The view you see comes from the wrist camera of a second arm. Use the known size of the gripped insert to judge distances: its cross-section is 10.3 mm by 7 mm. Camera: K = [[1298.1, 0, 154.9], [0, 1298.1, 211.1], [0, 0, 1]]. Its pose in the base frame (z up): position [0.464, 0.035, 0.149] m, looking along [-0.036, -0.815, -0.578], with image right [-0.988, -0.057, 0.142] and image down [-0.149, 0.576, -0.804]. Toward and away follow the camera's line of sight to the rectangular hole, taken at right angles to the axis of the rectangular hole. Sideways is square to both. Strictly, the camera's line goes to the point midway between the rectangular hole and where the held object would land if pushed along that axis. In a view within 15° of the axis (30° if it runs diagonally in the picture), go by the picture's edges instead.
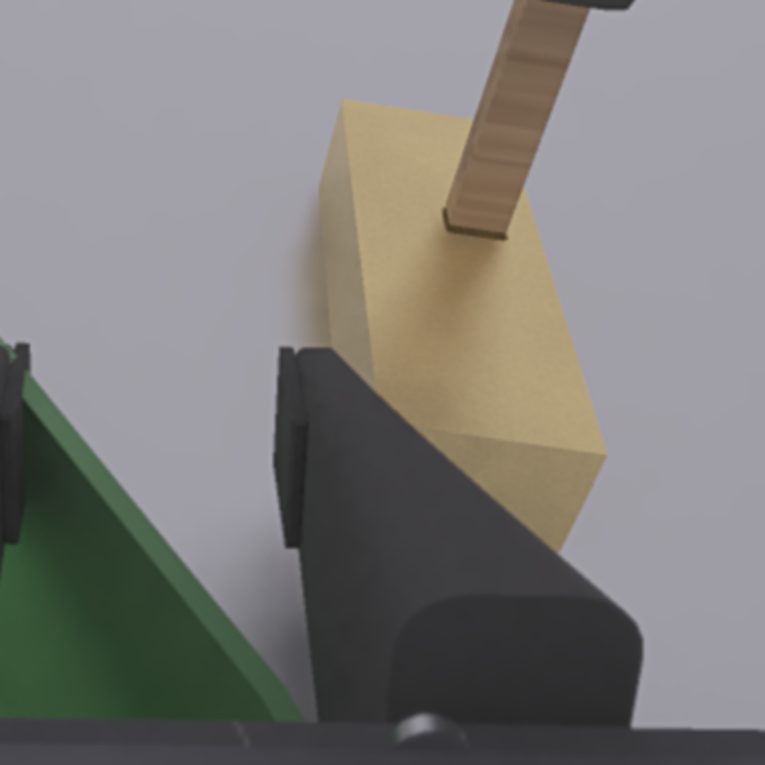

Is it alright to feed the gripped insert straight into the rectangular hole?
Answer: Yes. It's lined up and straight, so push it straight in.
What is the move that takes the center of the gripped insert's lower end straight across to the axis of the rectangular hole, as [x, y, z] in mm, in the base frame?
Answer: [-0.1, 0.1, 0.0]
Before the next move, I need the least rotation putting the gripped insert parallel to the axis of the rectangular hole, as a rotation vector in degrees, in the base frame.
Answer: [0, 0, 0]
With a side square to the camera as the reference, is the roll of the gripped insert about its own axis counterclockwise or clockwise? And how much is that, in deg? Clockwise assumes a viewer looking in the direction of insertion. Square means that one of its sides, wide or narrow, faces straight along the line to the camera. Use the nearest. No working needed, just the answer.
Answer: Counterclockwise, 19°
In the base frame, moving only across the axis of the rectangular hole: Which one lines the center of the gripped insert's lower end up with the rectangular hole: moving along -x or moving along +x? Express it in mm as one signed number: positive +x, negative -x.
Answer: -0.1
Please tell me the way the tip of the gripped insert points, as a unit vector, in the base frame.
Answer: [0.00, 0.00, -1.00]
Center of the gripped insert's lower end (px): (475, 217)
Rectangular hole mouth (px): (474, 223)
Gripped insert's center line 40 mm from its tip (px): (547, 16)
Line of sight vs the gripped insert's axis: 58°
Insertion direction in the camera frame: [-0.14, 0.80, 0.58]
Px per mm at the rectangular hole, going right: 5.8
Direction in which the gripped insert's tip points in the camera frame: [-0.14, 0.80, 0.58]
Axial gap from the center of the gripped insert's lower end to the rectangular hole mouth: 1.3 mm
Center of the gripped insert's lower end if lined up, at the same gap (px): (476, 217)
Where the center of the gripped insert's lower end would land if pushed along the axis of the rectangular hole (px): (473, 223)
